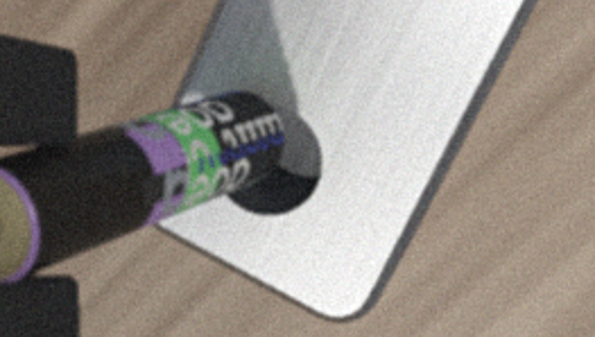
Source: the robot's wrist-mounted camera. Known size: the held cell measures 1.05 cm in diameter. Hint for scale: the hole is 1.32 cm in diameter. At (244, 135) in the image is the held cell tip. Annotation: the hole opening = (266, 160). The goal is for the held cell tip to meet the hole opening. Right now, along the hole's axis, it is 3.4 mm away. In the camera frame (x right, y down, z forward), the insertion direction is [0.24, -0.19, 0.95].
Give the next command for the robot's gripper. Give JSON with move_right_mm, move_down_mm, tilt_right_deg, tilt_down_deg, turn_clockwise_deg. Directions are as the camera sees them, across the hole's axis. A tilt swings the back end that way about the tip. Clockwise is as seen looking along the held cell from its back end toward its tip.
{"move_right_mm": 1.7, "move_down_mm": 3.4, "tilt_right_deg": 15, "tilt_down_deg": -1, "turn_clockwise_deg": 0}
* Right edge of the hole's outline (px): (322, 163)
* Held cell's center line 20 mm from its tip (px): (144, 170)
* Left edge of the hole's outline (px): (211, 157)
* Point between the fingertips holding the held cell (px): (36, 210)
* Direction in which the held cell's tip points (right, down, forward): [0.47, -0.19, 0.86]
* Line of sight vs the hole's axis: 18°
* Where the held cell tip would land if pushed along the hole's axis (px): (251, 130)
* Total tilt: 15°
